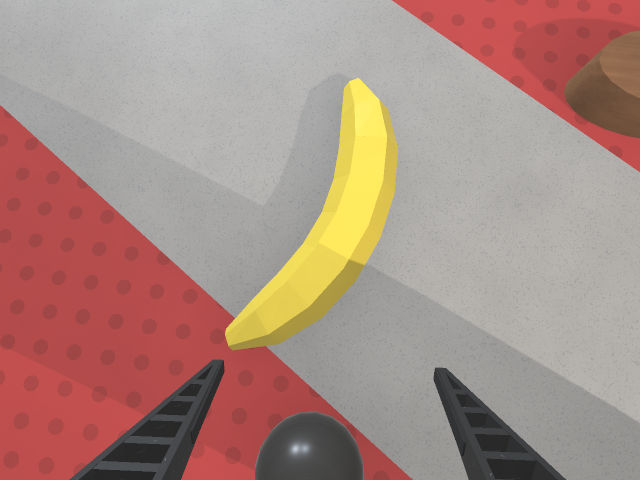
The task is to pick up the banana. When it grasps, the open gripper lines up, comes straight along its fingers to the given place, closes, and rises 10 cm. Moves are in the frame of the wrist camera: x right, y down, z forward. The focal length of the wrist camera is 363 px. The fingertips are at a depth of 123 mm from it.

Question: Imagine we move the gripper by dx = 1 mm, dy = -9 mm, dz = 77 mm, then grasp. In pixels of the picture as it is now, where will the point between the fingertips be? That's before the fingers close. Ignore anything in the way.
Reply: (326, 303)

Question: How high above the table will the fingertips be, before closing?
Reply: 2 mm

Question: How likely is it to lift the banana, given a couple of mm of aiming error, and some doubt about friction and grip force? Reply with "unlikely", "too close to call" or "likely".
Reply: unlikely
